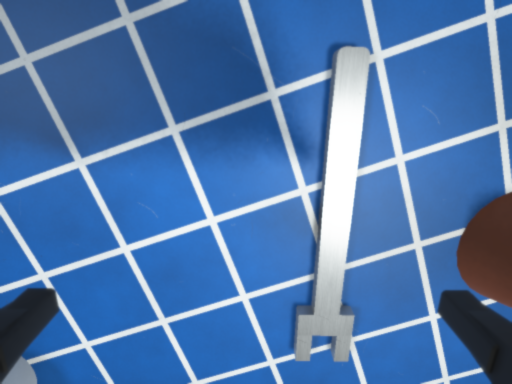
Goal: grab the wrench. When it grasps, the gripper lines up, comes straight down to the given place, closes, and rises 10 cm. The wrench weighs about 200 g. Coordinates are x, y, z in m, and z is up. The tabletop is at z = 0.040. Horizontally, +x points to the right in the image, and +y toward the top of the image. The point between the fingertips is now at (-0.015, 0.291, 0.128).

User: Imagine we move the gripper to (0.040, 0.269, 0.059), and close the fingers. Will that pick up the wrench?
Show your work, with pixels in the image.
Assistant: Open fingertips: (257, 248) and (464, 250)
Their height above the table: 0.019 m
Way in: clear.
Between the pads: nothing. They close 0.010 m short of it.
Answer: No.

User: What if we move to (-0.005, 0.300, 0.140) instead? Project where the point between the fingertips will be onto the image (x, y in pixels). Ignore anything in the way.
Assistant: (291, 300)

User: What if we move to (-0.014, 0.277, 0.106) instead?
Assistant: (253, 295)

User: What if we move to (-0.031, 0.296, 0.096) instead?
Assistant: (204, 232)

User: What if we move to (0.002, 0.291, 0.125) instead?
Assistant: (311, 294)

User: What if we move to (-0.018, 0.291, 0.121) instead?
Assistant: (240, 284)

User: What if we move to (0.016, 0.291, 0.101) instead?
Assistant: (338, 251)

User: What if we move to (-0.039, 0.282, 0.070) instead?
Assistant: (197, 236)

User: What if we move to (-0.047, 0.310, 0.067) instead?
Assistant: (177, 175)
